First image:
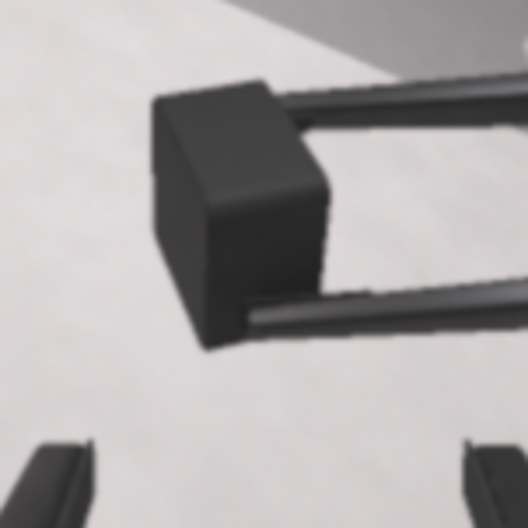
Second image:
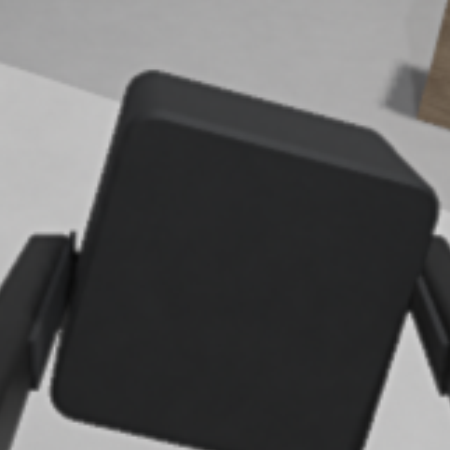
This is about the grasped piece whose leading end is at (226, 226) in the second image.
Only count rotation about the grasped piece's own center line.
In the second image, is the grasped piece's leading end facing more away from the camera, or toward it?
away
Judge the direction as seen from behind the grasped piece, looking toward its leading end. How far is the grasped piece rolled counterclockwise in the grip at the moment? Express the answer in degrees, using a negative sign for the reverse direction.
-17
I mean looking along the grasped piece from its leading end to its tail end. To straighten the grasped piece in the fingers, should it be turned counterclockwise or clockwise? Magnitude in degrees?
clockwise, 17 deg
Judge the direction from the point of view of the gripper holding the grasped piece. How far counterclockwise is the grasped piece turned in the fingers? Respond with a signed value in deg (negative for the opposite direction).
-17
